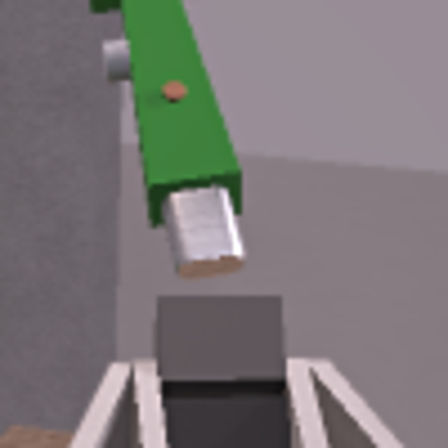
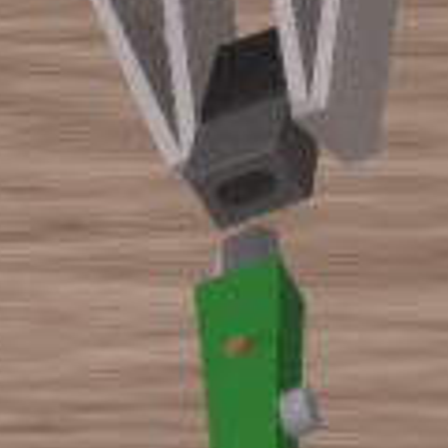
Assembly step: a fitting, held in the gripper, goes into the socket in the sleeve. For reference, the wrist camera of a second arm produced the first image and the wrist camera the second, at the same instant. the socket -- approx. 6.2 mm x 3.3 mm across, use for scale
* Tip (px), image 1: x=210, y=267
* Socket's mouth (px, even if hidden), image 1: x=216, y=315
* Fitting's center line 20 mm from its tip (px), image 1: x=168, y=87
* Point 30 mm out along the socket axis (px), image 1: x=201, y=32
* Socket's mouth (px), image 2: x=247, y=189
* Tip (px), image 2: x=248, y=243
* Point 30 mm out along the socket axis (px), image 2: x=198, y=424
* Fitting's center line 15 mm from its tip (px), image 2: x=251, y=353
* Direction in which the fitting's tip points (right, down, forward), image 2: [-0.11, -0.49, 0.86]
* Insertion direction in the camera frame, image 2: [0.03, -0.52, 0.85]
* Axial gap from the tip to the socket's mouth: 6 mm
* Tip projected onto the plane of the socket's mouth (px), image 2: x=256, y=202
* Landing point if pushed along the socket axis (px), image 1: x=213, y=327
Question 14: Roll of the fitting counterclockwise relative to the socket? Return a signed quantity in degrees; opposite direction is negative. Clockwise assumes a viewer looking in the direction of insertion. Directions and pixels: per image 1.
-4
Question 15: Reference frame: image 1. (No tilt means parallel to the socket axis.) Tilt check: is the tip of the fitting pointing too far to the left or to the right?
right
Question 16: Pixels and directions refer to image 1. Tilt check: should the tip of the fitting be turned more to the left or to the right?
left
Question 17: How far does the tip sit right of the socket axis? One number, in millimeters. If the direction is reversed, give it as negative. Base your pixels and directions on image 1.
0
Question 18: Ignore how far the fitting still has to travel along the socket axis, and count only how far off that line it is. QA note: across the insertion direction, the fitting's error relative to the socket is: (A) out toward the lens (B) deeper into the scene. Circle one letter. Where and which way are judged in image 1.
B
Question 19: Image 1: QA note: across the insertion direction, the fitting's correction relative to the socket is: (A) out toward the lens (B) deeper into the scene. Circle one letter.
A
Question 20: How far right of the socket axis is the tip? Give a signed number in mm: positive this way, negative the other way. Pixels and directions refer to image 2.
+1
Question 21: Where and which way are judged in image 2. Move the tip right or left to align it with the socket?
Left
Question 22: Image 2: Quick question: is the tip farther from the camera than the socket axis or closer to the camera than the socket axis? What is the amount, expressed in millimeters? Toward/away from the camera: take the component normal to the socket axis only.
1 mm farther
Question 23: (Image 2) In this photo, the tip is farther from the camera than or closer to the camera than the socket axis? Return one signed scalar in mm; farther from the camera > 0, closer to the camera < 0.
+1
